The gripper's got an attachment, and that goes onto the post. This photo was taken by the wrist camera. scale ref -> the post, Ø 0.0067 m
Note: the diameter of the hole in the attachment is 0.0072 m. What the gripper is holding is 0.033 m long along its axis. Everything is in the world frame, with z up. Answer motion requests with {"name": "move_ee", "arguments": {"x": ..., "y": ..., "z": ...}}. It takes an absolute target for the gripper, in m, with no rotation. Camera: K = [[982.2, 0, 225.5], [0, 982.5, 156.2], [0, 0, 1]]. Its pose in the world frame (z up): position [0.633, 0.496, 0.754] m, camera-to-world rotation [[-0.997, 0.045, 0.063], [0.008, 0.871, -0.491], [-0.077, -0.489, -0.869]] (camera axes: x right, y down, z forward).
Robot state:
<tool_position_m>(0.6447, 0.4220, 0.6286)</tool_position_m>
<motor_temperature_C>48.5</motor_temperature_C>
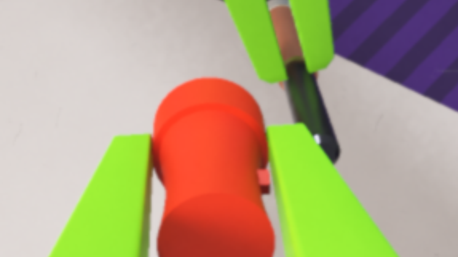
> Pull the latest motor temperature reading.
48.5 C
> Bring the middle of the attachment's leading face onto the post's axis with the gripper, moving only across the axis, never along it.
{"name": "move_ee", "arguments": {"x": 0.6261, "y": 0.4276, "z": 0.6180}}
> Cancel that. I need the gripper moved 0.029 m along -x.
{"name": "move_ee", "arguments": {"x": 0.6157, "y": 0.4220, "z": 0.6286}}
